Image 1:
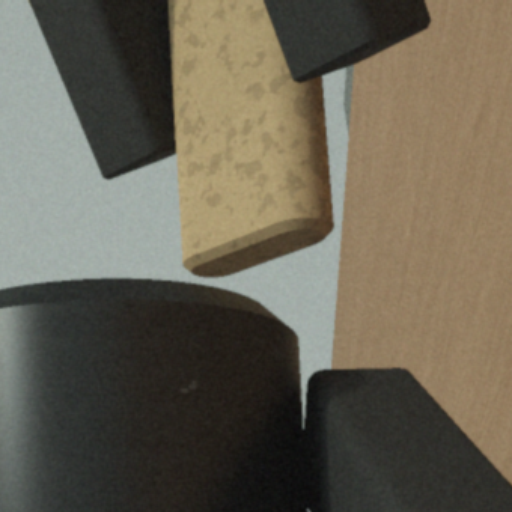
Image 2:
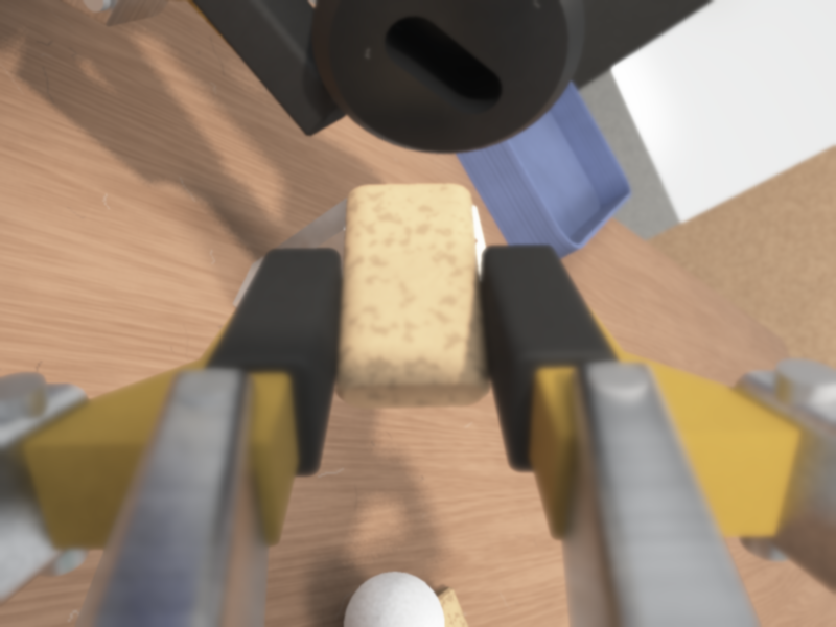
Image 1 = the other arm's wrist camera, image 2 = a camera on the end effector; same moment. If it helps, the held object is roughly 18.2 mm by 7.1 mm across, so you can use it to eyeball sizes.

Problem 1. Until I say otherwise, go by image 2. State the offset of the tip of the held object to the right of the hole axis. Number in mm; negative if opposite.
-5
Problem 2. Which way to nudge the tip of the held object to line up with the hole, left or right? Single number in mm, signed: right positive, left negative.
5
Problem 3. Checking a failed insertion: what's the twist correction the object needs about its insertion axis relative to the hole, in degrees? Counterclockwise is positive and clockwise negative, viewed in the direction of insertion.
-40.8°
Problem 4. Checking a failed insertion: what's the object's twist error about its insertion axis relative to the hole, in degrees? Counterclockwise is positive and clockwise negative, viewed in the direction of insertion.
40.8°
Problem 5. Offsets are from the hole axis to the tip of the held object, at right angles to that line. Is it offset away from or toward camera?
Away
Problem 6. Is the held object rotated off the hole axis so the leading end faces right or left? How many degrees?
Left, 1.4°
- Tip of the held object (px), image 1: [255, 255]
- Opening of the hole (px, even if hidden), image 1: [115, 330]
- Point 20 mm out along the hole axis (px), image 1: [109, 132]
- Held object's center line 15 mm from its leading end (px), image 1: [246, 119]
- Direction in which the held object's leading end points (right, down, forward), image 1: [0.04, 0.99, -0.15]
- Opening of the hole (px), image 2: [445, 68]
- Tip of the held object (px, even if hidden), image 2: [409, 198]
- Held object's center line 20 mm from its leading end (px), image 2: [411, 306]
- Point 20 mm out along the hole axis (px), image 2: [448, 165]
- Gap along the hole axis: 9 mm
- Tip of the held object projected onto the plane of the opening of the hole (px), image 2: [409, 156]
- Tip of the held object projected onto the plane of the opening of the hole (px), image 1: [259, 342]
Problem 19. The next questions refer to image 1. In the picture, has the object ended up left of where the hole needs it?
No
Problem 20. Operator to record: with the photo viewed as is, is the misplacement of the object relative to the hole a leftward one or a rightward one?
Rightward
